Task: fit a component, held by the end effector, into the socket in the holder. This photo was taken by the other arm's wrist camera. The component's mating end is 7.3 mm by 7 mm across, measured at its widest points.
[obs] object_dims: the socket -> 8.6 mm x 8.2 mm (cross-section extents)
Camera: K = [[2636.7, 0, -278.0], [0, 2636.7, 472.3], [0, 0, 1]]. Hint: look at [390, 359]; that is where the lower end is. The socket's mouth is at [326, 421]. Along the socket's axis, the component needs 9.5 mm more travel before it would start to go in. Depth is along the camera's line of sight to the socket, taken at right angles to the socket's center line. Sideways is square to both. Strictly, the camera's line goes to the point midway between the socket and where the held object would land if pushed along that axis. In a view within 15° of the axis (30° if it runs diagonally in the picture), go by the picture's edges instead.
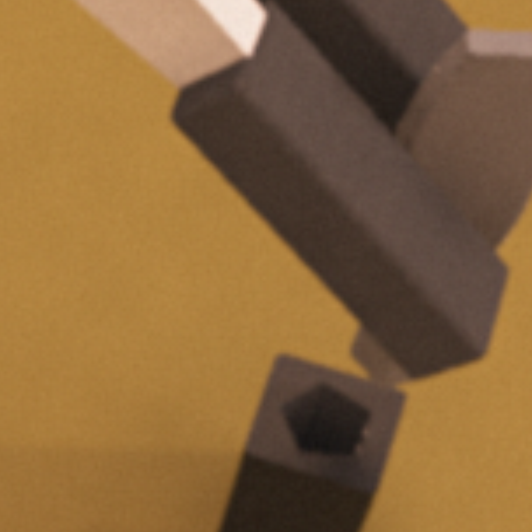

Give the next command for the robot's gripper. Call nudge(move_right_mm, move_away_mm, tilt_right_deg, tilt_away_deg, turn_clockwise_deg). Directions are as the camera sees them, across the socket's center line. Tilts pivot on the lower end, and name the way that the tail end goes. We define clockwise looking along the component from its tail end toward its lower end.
nudge(-3.4, -1.8, 0, 0, 19)

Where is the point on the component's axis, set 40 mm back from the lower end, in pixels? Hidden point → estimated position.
[504, 58]

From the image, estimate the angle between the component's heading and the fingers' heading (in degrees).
50°

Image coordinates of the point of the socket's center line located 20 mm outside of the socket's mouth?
[372, 291]

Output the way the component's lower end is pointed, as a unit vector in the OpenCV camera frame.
[-0.01, 0.54, 0.84]

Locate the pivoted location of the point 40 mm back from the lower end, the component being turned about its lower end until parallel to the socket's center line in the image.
[504, 58]

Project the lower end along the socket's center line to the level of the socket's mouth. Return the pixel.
[367, 418]
